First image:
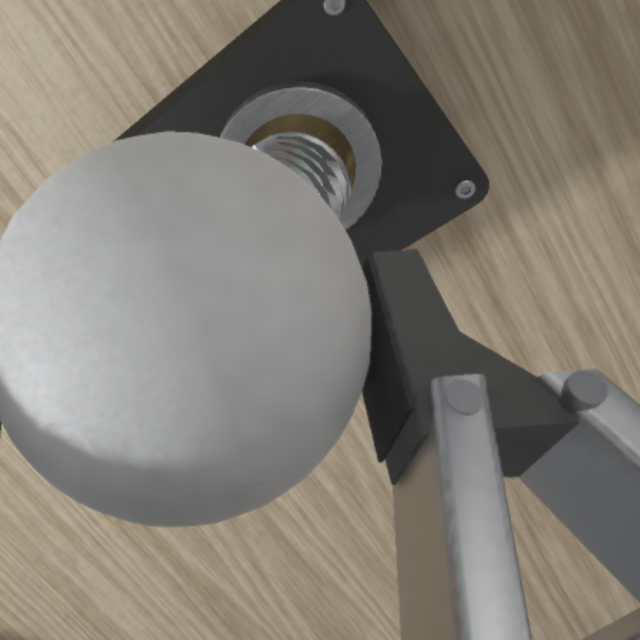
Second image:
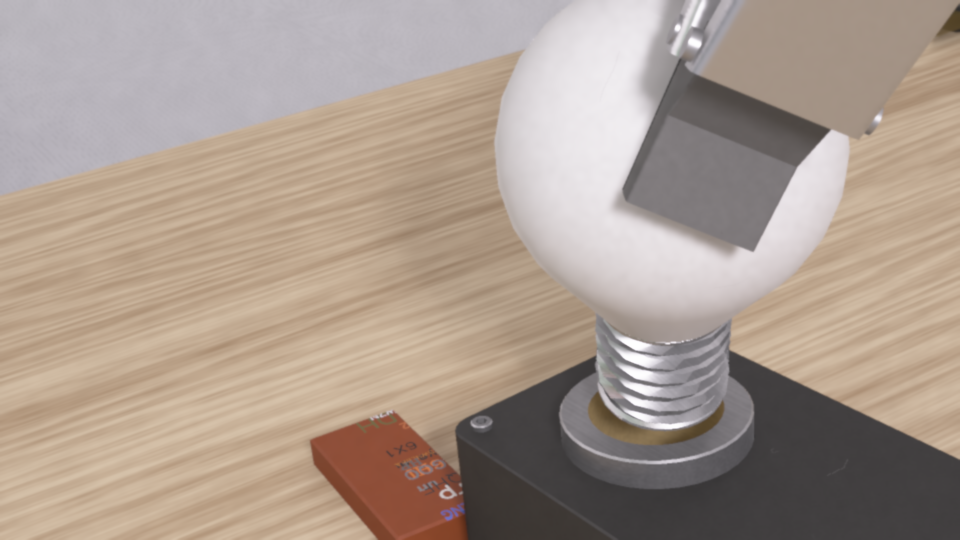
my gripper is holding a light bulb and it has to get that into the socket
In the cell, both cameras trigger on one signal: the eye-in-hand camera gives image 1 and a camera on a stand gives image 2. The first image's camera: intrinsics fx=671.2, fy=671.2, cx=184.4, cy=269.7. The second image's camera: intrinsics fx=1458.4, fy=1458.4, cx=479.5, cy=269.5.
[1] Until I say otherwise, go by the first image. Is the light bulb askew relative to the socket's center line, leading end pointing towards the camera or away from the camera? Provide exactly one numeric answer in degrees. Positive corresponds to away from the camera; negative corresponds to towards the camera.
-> -1

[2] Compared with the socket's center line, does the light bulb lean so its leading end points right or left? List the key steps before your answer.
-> Leading end at (296, 185)
50 mm back along its center line: (202, 293)
If it were straight, that would be at (297, 296)
The difference has a component of 95.9 px left
At about 6.18 px/mm, that's 95.9 / 6.18 = 15.5 mm
Its rear end leans asin(15.5 / 50) = 18° that way, so its leading end points right
Final answer: right

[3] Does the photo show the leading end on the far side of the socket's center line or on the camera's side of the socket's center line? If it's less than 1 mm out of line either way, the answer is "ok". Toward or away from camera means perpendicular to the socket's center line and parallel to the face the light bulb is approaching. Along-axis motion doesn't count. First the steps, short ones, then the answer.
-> The first image: leading end at (296, 185), socket at (295, 171)
The second image: leading end at (661, 383), socket at (655, 407)
Let g be the gap along the axis, d the offset away from the first image's camera, and s the offset to the right in the first image
s ≈ 0.1 mm
In the first image it looks 3.0 mm out along the axis: 0.33 g + 0.94 d = 3.0
In the second image it looks 4.5 mm out along the axis: 0.85 g + 0.06 d + 0.53 s = 4.5
Solving: g = 5.1 mm, d = 1.4 mm
Final answer: far side

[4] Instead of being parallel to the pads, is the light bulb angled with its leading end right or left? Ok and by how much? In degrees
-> 28° right
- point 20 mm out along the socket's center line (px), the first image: (296, 204)
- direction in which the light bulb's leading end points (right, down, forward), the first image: [0.44, -0.46, 0.77]
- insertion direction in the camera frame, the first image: [0.14, -0.46, 0.87]
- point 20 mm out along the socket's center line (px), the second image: (651, 318)
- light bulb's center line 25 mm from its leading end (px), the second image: (664, 294)
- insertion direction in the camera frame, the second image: [0.09, 0.89, 0.44]
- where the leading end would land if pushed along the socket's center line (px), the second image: (662, 406)
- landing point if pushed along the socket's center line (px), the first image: (296, 177)

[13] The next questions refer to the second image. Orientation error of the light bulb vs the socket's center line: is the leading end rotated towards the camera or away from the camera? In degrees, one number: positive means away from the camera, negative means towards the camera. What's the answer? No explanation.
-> 18

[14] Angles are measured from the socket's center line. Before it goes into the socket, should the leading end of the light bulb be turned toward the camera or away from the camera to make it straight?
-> toward
